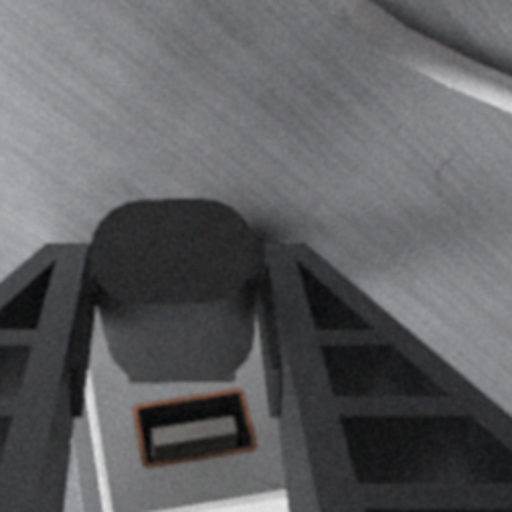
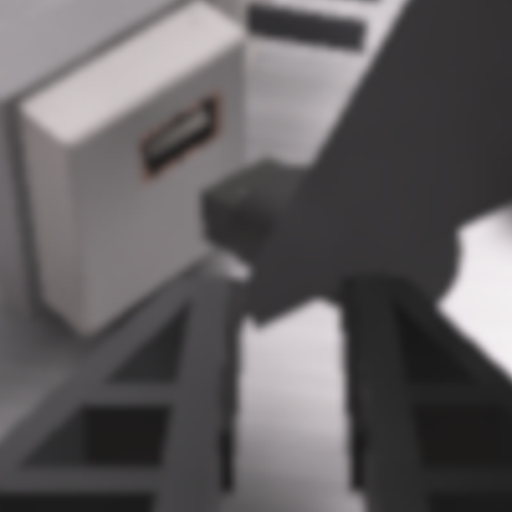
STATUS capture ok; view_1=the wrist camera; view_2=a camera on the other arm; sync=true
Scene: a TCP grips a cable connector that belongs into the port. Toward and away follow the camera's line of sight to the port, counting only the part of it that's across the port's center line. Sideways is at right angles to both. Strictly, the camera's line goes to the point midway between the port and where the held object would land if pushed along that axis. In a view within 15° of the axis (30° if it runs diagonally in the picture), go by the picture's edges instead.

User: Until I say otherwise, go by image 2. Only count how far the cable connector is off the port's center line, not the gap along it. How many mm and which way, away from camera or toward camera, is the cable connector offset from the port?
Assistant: 4 mm away from the camera.

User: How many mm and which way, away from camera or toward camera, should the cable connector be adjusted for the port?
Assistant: 4 mm toward the camera.

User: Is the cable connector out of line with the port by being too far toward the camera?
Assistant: No

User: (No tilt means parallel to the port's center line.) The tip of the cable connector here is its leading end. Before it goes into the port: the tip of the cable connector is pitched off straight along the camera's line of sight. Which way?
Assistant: Away from the lens

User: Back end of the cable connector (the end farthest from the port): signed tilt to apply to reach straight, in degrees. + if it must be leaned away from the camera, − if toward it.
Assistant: 9.6°

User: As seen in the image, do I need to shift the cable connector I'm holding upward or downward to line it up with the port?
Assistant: upward

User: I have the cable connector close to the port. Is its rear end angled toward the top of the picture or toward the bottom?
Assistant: Top

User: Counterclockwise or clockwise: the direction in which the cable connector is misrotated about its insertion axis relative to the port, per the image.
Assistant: clockwise
